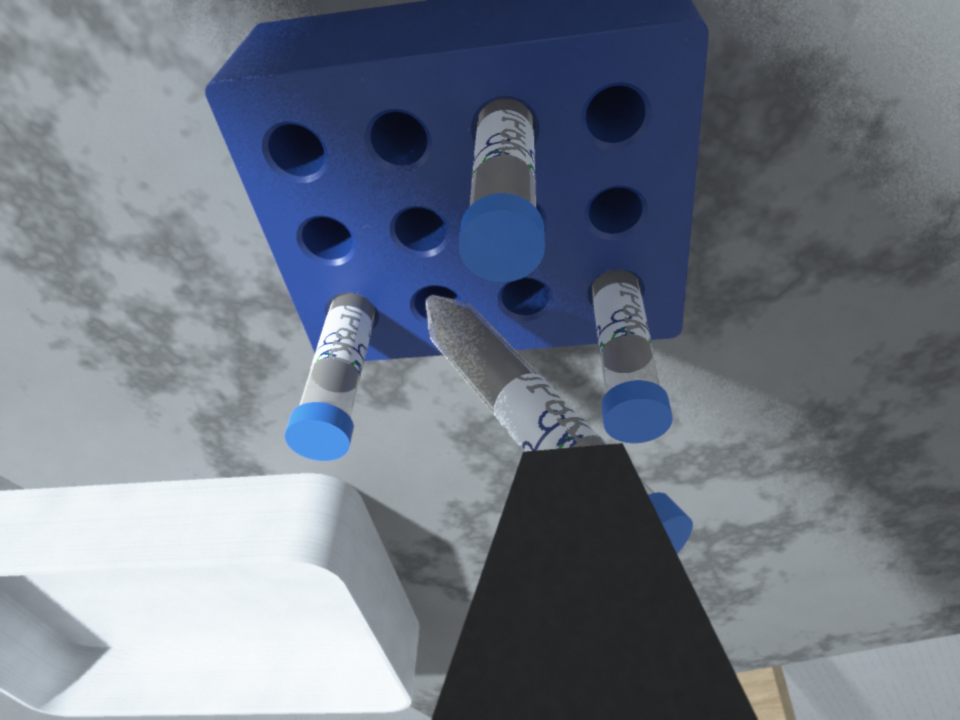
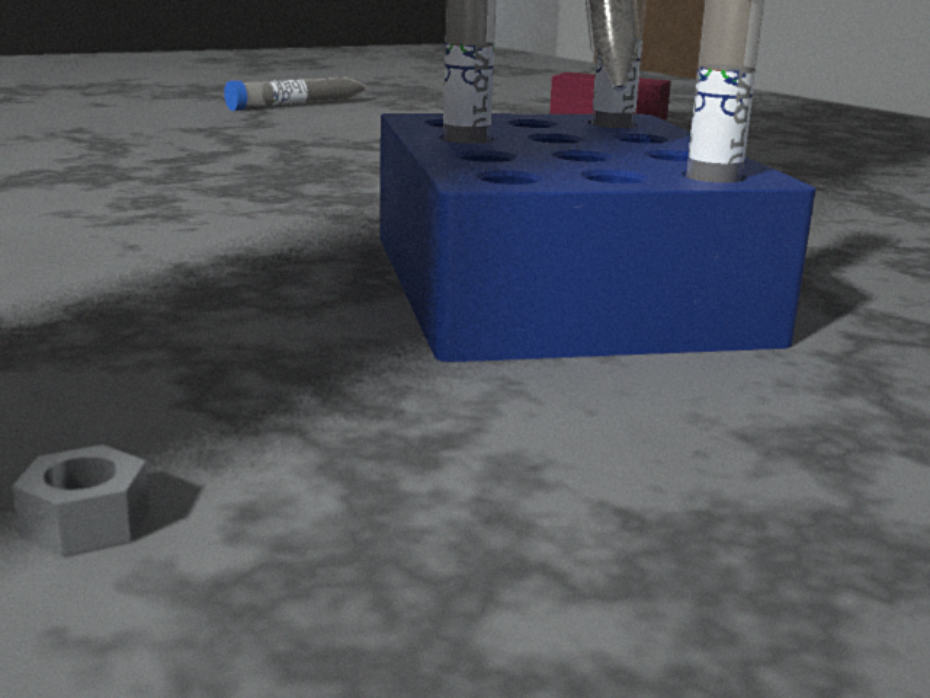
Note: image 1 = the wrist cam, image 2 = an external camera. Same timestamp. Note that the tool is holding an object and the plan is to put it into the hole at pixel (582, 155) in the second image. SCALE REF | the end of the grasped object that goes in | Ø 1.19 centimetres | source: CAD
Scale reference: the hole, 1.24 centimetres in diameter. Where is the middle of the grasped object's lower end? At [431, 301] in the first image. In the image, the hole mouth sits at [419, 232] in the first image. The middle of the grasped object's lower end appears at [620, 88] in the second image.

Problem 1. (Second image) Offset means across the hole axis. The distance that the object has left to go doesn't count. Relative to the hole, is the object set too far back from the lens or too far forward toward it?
Too far back from the lens, 5 mm.

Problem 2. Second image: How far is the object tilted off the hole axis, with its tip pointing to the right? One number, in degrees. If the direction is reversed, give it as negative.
+10

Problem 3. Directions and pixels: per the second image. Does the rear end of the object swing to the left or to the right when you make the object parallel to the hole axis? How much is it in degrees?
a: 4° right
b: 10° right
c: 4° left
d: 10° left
b

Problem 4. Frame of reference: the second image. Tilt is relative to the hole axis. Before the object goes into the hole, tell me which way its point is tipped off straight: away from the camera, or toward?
Toward

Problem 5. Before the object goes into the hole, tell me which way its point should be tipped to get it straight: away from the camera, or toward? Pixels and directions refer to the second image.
Away
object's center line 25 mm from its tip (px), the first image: [485, 360]
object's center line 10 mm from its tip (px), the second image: [615, 48]
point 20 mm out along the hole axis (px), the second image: [588, 68]
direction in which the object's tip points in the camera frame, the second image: [0.07, 0.98, -0.18]
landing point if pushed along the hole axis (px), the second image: [614, 153]
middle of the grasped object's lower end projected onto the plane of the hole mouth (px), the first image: [437, 261]
